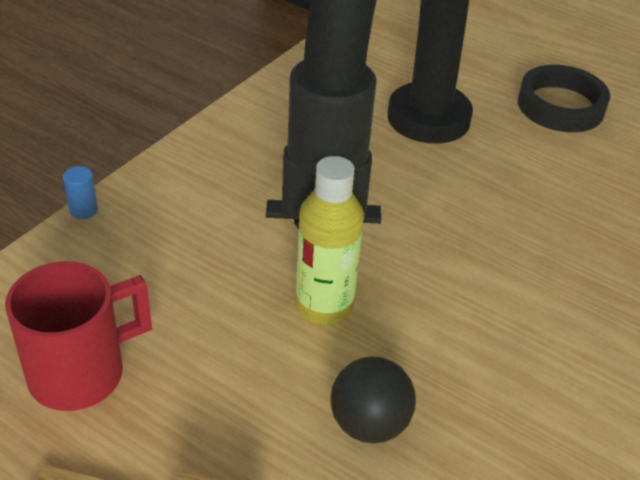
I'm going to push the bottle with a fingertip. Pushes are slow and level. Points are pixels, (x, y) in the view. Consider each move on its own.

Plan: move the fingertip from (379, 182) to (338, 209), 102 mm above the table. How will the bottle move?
It starts to tip over.

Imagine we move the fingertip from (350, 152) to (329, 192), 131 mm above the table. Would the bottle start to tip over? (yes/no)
yes
